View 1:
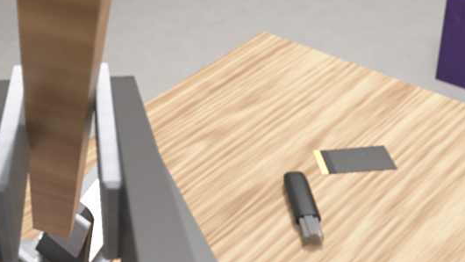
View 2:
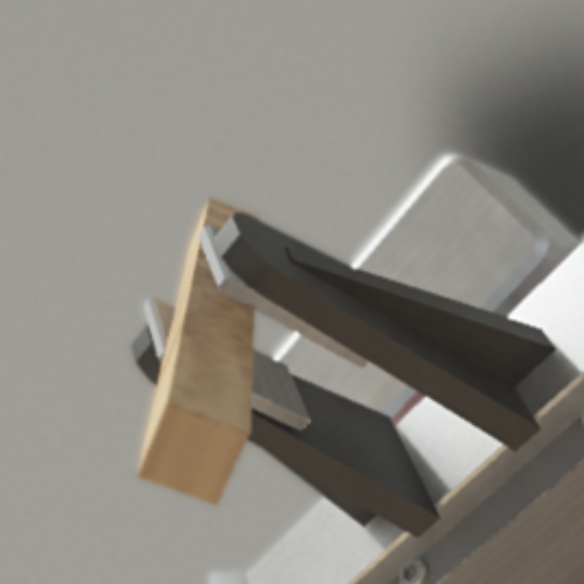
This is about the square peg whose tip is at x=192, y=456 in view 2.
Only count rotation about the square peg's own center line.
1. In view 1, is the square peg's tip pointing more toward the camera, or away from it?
Away
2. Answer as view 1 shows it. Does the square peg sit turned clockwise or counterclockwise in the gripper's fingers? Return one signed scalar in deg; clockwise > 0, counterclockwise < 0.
17
